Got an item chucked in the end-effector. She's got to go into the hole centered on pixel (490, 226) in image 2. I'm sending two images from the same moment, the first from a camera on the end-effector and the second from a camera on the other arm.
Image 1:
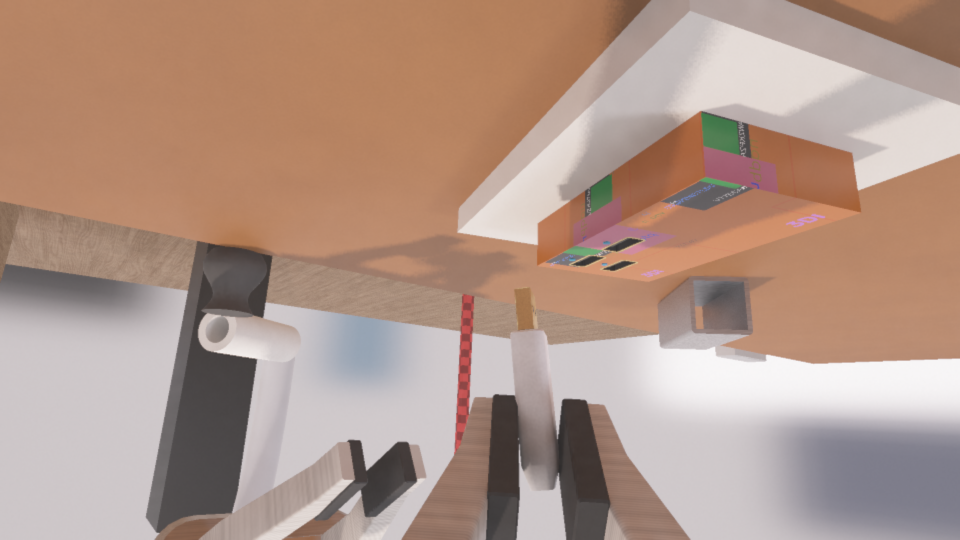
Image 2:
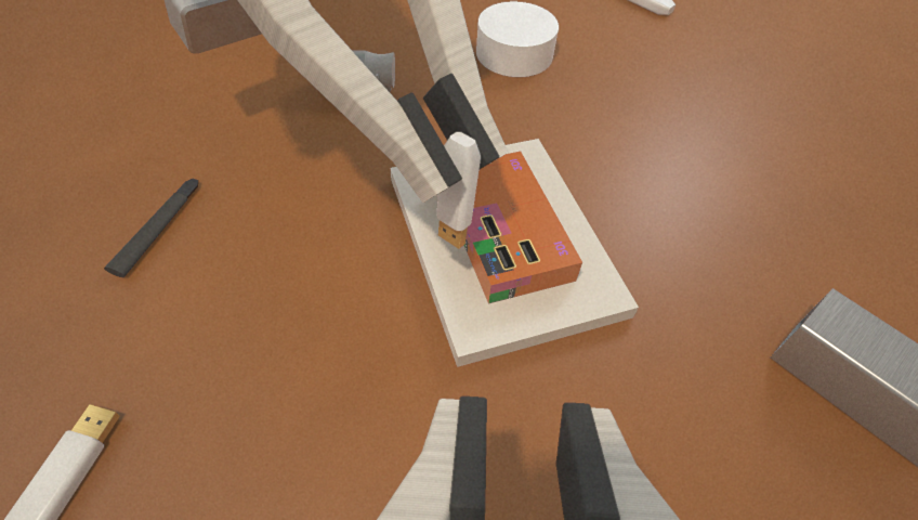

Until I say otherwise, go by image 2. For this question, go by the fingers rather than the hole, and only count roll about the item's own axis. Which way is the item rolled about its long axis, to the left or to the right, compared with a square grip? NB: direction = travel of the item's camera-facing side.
right
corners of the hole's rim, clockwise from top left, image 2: (481, 217), (491, 215), (500, 235), (490, 237)

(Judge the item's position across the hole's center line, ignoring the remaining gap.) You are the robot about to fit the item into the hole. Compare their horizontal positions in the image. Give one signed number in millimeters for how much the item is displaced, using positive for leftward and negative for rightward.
+17 mm

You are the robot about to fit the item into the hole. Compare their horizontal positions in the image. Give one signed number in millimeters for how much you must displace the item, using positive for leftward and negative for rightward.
-17 mm

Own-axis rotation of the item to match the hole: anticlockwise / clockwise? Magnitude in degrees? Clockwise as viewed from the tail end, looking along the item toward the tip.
32° clockwise

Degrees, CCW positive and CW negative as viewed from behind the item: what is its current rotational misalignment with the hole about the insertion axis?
32°
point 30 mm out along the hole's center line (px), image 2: (496, 181)
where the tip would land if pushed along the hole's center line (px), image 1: (525, 245)

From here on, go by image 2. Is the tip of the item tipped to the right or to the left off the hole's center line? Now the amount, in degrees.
3° left

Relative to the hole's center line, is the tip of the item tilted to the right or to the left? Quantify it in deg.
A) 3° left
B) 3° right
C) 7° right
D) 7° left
A
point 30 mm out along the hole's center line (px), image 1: (625, 350)

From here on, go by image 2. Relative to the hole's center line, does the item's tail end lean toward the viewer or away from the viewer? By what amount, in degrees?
6° away
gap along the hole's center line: 14 mm
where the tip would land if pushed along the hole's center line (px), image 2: (450, 259)
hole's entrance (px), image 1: (622, 244)
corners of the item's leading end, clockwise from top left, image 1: (513, 288), (529, 286), (534, 296), (519, 298)
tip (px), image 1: (524, 292)

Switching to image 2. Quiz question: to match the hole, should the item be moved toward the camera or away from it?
Away from it
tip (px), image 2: (451, 239)
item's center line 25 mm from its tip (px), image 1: (533, 380)

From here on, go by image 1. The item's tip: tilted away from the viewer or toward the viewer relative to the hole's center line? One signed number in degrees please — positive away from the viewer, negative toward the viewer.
2
